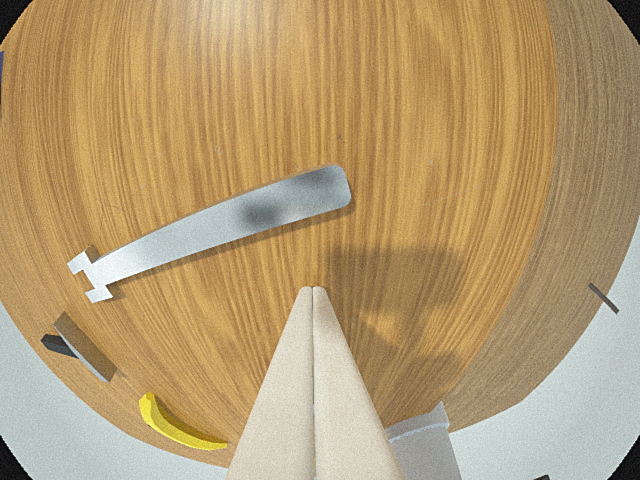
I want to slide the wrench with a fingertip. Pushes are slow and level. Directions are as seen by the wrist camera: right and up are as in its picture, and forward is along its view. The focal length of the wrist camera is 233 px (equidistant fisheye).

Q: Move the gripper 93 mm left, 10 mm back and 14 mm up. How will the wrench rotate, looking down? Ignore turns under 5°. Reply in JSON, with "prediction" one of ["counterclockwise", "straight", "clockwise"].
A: {"prediction": "straight"}

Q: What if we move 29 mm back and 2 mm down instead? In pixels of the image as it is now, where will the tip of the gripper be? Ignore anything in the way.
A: (309, 314)
